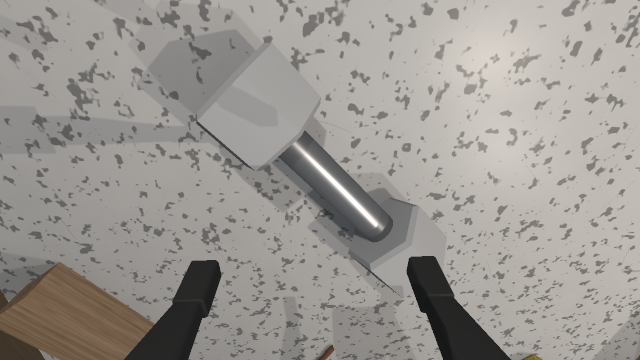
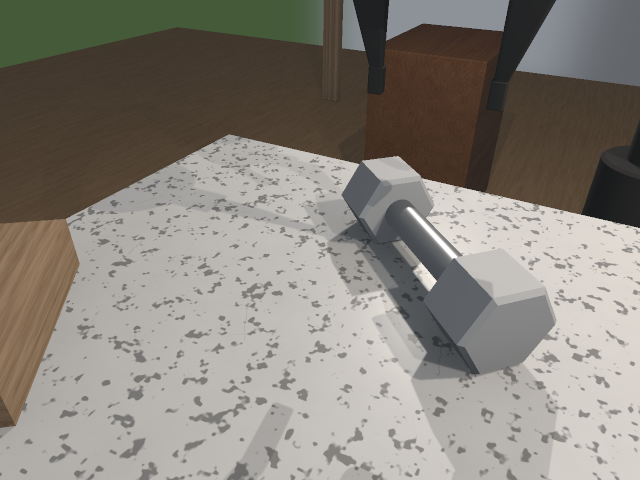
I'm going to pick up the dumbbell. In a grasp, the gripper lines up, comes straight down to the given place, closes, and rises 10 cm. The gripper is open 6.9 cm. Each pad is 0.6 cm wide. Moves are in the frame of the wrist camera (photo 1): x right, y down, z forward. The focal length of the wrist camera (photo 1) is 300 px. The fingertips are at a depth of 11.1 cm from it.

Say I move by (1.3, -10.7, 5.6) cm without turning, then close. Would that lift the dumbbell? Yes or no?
No

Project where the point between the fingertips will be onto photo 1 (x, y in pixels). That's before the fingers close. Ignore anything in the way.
(339, 44)

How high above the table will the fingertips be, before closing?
2.4 cm

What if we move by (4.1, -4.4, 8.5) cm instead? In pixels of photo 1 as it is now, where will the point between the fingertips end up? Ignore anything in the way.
(379, 161)

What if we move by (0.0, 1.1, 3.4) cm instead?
(315, 268)

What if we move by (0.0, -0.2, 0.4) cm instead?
(314, 258)

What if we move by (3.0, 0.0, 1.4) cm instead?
(387, 256)
